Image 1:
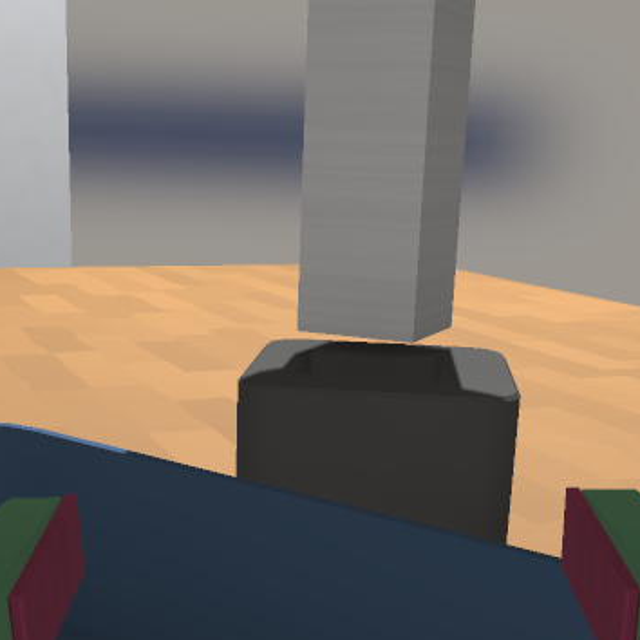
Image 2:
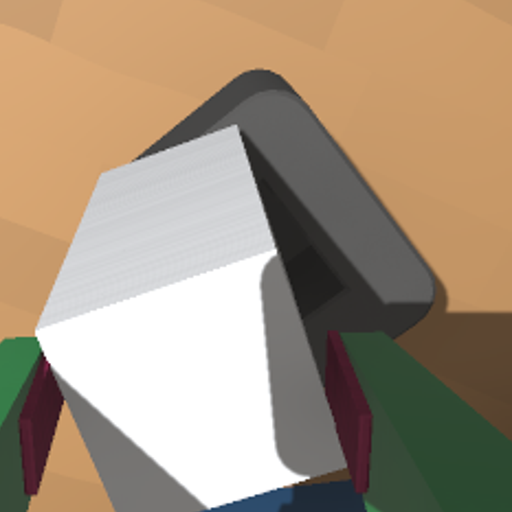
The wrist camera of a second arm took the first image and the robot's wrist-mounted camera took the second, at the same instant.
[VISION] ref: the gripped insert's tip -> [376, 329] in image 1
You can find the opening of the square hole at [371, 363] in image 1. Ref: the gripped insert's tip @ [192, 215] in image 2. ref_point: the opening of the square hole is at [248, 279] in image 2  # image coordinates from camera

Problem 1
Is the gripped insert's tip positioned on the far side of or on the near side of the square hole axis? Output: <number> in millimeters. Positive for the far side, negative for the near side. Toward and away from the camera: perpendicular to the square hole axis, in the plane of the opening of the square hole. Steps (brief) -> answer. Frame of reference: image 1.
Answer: Image 1: tip at [376, 329], square hole at [371, 363]
Image 2: tip at [192, 215], square hole at [248, 279]
Let g be the gap along the axis, d the offset away from image 1's camera, and s the offset to the right in image 1
s ≈ 0.8 mm
In image 1 it looks 9.7 mm out along the axis: 0.98 g + 0.18 d = 9.7
In image 2 it looks -17.7 mm out along the axis: 0.32 g - 0.83 d - 0.45 s = -17.7
Solving: g = 5.7 mm, d = 23.1 mm
=> 23.1
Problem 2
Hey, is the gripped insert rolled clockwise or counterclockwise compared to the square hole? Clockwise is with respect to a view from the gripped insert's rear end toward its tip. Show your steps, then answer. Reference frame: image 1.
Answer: Across its tip, its midline runs from [321, 323] to [432, 334]
Matched to the square hole, that would run from [316, 326] to [435, 331]
So it's rolled about 19° clockwise
=> clockwise
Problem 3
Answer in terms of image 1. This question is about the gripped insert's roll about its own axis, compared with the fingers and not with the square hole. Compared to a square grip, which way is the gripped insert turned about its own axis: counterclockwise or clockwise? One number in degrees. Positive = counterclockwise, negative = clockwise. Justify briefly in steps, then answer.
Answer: Across its tip, its midline runs from [321, 323] to [432, 334]
Square in the fingers, that would run from [331, 321] to [423, 337]
So it's rolled about 19° counterclockwise
=> 19
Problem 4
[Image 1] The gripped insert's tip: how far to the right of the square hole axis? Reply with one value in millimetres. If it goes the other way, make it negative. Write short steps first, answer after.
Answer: Tip at [376, 329], square hole at [371, 363]
Gap along the axis ≈ 5.7 mm
Pushed straight in, it lands at [374, 349]
Its miss has a component of 3.1 px right
Scale that way ≈ 3.67 px/mm
Offset = 3.1 / 3.67 = 0.8 mm
=> 0.8
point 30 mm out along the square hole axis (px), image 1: [377, 247]
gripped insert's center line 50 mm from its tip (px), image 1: [386, 143]
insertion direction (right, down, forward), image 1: [-0.03, 0.96, 0.29]
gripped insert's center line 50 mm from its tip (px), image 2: [193, 280]
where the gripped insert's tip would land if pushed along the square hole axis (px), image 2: [192, 209]
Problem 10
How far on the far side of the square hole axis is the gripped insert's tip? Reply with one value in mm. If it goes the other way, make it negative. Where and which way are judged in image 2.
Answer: -19.7
